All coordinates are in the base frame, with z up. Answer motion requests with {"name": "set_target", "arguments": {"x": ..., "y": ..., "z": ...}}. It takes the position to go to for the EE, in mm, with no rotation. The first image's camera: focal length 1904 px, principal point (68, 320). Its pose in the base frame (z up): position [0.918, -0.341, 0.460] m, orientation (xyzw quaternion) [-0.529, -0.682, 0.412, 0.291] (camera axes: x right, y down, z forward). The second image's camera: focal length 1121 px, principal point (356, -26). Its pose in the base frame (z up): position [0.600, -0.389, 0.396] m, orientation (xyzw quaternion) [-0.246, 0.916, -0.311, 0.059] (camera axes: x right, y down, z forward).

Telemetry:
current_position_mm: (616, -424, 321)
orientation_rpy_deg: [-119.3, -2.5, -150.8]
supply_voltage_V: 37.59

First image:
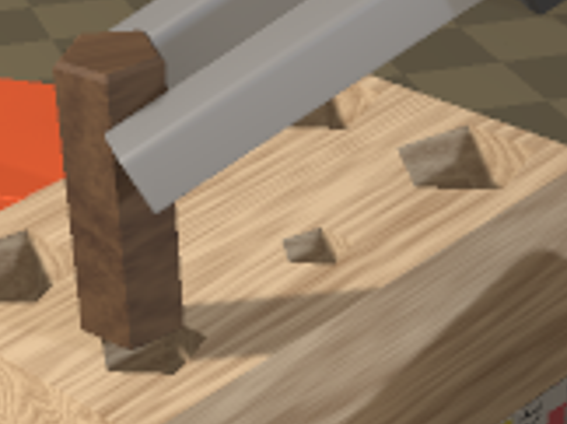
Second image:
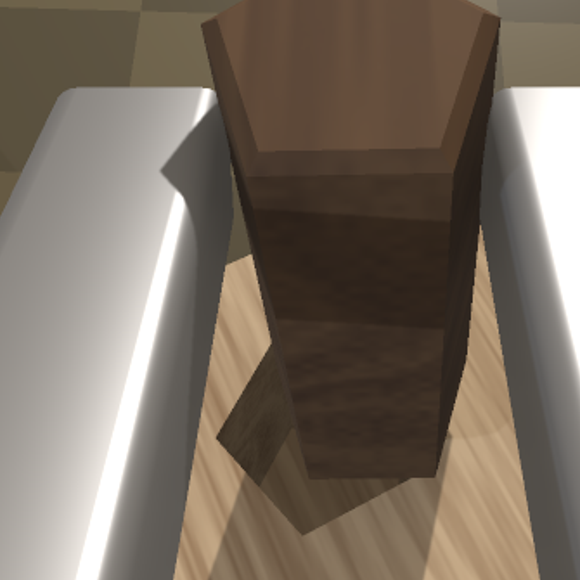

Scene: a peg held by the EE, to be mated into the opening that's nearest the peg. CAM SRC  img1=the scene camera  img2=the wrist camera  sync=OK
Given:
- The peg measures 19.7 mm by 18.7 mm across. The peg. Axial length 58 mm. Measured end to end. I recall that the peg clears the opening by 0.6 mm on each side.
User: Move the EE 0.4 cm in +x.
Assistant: {"name": "set_target", "arguments": {"x": 620, "y": -424, "z": 321}}
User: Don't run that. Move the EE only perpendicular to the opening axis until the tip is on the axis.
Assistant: {"name": "set_target", "arguments": {"x": 620, "y": -420, "z": 321}}
